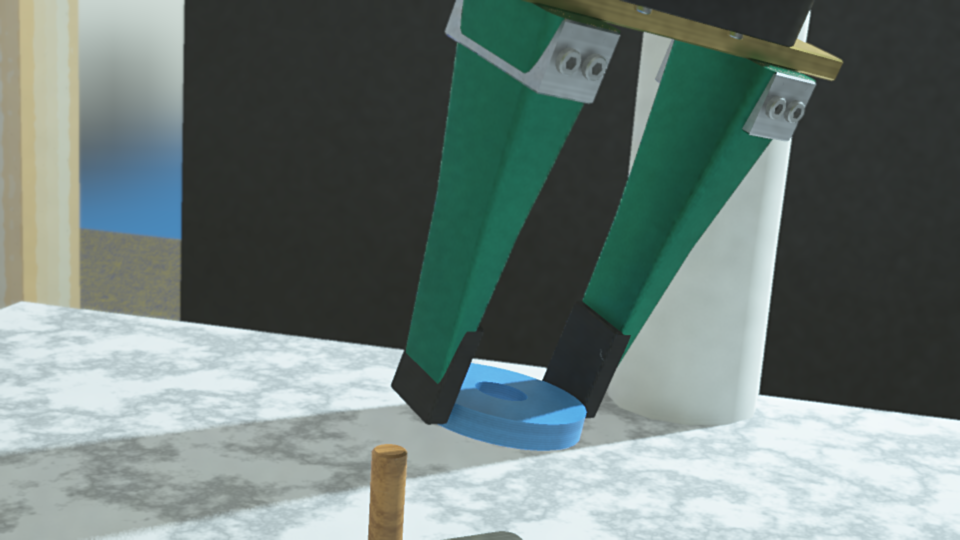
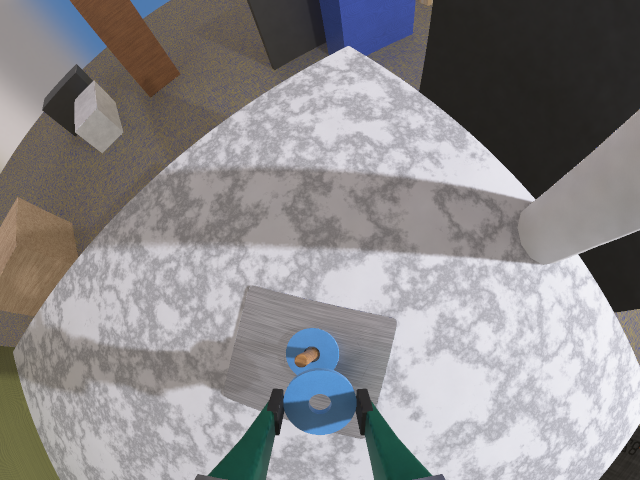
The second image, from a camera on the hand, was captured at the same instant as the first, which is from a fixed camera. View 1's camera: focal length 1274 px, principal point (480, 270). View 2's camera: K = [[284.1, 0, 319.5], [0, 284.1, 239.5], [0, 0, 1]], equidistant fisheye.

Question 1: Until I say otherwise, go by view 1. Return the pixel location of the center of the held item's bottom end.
(494, 416)
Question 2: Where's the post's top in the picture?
(389, 449)
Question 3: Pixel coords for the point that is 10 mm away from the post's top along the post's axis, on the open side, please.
(391, 415)
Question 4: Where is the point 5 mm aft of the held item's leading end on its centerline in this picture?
(499, 399)
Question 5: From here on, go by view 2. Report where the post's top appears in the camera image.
(300, 361)
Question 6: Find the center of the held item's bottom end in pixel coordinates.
(319, 400)
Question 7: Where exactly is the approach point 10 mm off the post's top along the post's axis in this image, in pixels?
(297, 362)
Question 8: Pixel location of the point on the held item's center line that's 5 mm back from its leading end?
(319, 402)
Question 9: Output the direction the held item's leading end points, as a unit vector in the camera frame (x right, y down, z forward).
[0.00, 0.20, 0.98]
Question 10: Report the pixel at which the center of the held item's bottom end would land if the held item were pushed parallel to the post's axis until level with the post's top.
(322, 395)
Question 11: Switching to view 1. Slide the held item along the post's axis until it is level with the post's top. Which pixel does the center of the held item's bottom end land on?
(491, 467)
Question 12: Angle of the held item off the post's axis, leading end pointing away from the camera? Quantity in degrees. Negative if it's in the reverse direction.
-1
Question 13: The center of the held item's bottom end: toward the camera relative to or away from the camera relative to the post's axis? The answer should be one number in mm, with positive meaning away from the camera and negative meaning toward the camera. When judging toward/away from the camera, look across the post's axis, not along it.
-9.5
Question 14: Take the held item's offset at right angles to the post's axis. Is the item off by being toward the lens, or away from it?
Toward the lens, 9.5 mm.
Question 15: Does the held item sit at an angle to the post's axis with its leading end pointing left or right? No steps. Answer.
Left
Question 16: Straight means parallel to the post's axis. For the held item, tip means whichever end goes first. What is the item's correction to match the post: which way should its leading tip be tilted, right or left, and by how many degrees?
Right, 10 degrees
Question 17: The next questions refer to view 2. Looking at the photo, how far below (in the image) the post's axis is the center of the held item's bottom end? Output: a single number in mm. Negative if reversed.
25.4
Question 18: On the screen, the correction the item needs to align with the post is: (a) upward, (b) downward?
(a) upward
